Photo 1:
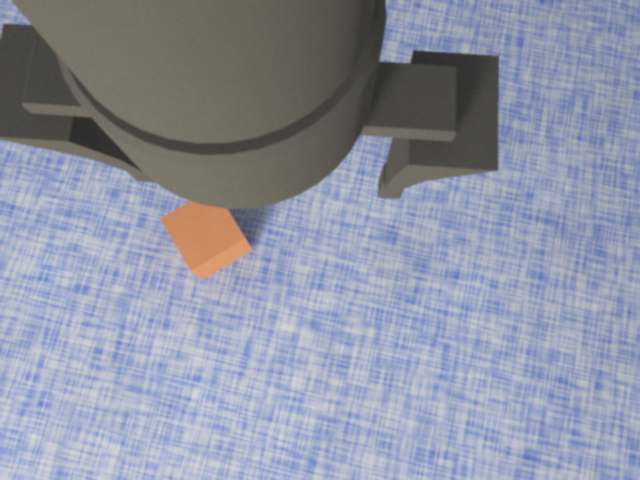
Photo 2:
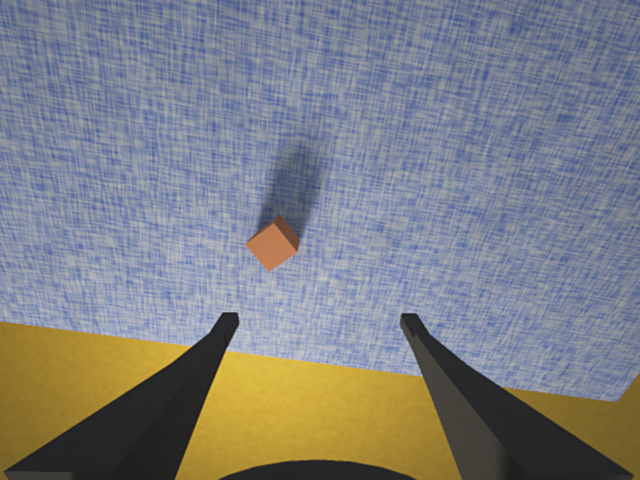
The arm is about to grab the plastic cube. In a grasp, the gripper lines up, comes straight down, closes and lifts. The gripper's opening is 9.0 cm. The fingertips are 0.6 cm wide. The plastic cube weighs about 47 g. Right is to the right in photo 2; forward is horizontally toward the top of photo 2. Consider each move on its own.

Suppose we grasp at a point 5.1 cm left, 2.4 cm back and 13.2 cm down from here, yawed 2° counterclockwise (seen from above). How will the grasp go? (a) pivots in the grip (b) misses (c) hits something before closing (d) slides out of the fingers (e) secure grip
d

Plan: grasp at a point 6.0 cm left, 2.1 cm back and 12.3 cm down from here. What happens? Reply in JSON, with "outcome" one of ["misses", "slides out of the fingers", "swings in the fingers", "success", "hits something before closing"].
{"outcome": "slides out of the fingers"}

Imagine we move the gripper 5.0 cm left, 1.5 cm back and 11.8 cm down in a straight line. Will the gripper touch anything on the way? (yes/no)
no

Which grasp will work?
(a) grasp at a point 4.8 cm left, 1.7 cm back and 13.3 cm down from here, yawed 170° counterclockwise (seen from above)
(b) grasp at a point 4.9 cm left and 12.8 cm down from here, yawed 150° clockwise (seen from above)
(b)

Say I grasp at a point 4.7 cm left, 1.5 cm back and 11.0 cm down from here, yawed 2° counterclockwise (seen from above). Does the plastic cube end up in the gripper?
No.

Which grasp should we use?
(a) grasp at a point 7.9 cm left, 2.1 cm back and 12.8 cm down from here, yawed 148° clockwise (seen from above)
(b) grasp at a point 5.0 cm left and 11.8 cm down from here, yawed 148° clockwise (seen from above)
(b)

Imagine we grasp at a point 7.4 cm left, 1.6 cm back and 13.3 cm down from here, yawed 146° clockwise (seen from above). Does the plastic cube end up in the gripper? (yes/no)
no

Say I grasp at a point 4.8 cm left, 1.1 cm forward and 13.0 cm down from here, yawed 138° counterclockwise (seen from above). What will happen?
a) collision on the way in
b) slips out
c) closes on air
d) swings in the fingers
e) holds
e

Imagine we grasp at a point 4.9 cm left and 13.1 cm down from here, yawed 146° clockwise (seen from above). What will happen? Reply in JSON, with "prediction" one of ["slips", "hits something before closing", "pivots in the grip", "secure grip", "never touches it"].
{"prediction": "secure grip"}

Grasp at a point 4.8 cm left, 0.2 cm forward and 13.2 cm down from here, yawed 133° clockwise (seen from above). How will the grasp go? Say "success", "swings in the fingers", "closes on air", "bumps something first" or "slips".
success

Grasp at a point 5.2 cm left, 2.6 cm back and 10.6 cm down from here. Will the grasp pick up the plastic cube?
No.

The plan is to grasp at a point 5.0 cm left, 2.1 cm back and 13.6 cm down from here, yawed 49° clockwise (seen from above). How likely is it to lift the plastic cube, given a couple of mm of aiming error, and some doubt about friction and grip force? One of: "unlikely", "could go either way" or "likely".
could go either way
